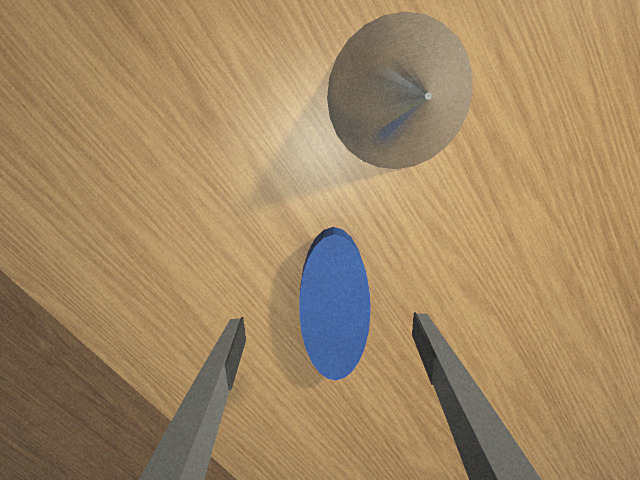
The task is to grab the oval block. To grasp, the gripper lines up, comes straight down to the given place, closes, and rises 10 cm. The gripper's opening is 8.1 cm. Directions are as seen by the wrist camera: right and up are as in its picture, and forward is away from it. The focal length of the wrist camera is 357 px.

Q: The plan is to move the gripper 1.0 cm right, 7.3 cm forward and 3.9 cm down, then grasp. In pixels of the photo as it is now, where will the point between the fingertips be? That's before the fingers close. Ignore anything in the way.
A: [340, 357]

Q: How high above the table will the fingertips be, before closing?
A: 0.8 cm

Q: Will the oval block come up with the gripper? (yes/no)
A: yes

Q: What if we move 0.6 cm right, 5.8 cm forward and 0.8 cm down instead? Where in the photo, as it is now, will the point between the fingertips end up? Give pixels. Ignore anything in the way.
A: [335, 317]

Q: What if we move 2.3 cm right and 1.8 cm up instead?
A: [375, 289]

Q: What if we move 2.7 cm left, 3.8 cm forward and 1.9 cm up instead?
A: [281, 279]

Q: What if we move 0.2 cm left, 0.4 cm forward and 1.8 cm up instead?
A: [324, 288]

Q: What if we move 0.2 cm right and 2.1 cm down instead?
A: [333, 370]

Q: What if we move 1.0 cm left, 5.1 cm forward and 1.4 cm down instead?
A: [310, 329]

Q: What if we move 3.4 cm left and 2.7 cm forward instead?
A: [267, 314]

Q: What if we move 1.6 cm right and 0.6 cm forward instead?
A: [361, 323]
